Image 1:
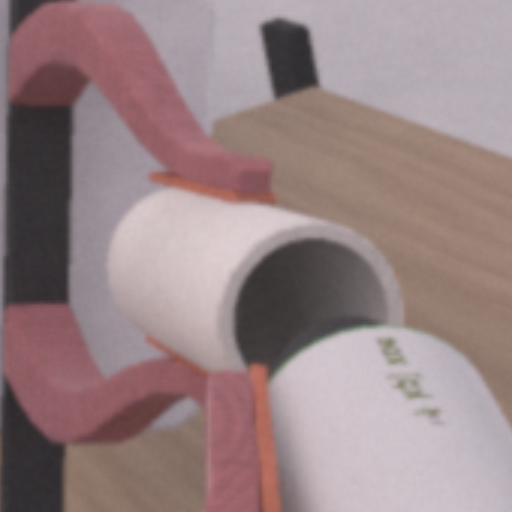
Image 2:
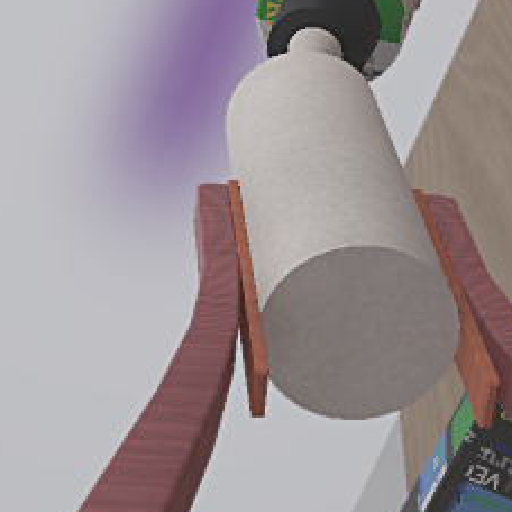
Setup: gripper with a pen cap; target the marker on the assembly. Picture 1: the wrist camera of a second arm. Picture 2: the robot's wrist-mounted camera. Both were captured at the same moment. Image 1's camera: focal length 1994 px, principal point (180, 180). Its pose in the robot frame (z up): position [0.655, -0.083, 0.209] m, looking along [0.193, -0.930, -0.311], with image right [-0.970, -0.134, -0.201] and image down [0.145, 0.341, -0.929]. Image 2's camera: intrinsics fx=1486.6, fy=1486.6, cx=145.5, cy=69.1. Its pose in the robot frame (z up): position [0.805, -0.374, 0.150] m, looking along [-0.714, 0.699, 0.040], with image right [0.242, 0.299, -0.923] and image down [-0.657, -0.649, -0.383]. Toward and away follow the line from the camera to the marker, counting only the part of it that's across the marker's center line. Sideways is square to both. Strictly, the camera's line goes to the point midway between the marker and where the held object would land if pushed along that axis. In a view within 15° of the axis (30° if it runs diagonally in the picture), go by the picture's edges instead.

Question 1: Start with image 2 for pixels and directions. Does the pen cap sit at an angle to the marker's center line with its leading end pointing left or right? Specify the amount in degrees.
Left, 15 degrees
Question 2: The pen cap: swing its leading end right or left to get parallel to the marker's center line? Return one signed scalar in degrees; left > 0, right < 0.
-15
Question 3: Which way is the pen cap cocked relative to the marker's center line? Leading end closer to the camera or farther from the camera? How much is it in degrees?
Farther, 11 degrees
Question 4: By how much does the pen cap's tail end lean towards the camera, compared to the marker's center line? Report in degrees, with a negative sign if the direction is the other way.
11
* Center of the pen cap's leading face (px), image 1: (311, 319)
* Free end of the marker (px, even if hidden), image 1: (329, 351)
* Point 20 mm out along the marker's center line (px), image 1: (287, 259)
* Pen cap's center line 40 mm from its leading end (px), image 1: (198, 271)
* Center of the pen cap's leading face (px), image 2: (301, 121)
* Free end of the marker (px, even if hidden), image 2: (304, 73)
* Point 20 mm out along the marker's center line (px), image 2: (268, 150)
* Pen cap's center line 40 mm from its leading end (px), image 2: (348, 296)
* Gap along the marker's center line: 1.1 cm
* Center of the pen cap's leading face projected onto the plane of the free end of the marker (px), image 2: (319, 81)
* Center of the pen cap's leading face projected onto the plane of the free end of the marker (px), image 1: (335, 371)
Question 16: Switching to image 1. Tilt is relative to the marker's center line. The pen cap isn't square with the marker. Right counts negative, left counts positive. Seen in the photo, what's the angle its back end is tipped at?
13°
